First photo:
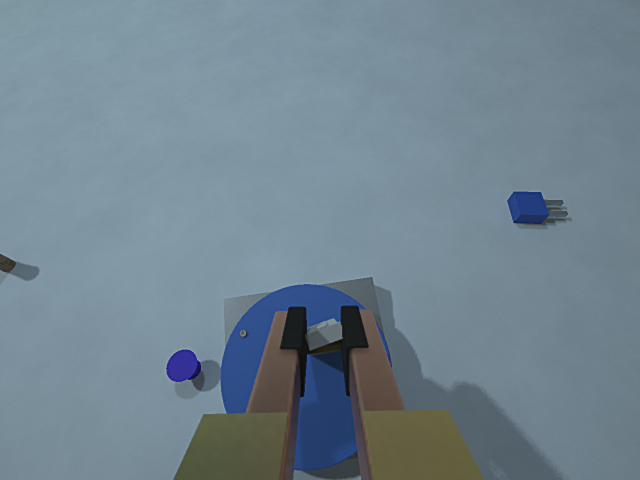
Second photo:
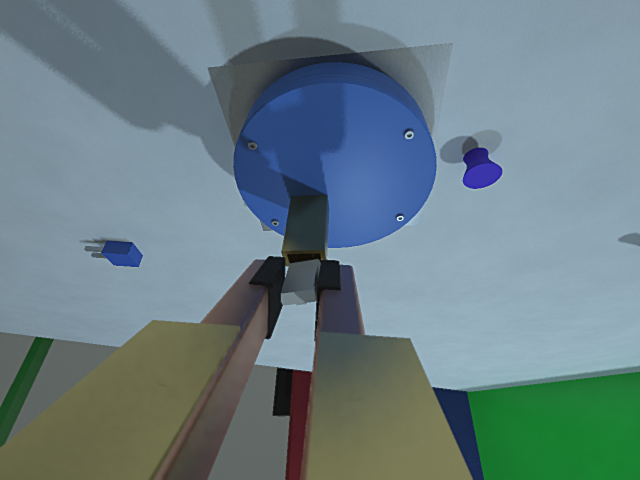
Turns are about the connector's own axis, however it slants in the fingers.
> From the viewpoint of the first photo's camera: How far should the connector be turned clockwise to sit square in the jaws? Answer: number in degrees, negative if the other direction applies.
18.2
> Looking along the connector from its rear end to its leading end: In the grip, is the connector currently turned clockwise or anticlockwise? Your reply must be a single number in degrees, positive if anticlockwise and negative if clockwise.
18.2
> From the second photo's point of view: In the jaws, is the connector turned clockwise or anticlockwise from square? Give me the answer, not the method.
anticlockwise
